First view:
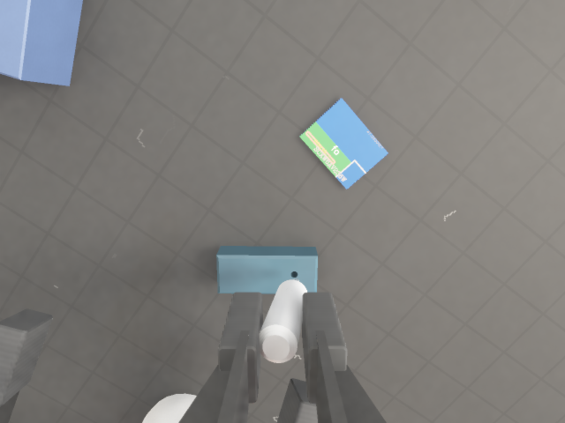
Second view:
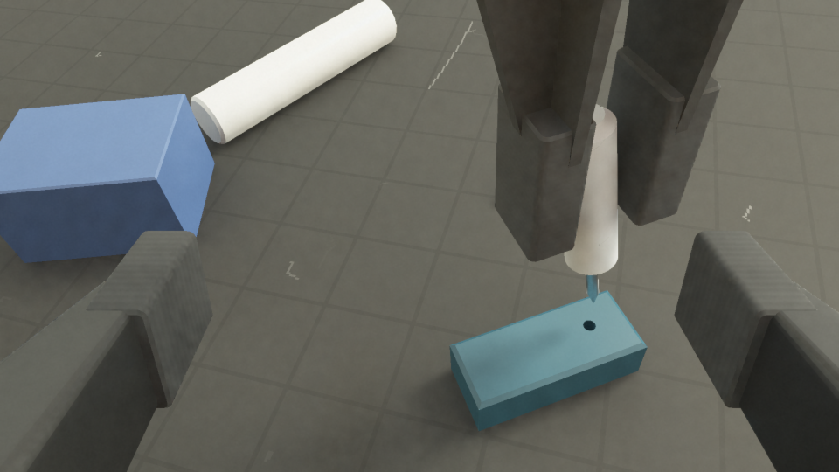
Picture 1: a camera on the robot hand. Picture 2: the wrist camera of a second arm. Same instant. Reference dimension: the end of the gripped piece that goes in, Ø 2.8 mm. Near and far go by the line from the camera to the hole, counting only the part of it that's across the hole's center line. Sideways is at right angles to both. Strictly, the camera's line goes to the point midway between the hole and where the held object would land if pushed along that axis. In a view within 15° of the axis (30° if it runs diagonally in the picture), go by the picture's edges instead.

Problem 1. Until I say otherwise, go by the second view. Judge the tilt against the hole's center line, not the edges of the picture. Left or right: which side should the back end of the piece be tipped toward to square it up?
Right
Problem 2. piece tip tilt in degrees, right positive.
9
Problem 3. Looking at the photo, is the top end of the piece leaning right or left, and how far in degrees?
Left, 9°
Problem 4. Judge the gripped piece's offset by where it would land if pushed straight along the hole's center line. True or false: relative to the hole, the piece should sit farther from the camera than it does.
False
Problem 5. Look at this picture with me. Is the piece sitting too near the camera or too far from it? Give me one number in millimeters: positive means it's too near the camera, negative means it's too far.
-1.9 mm
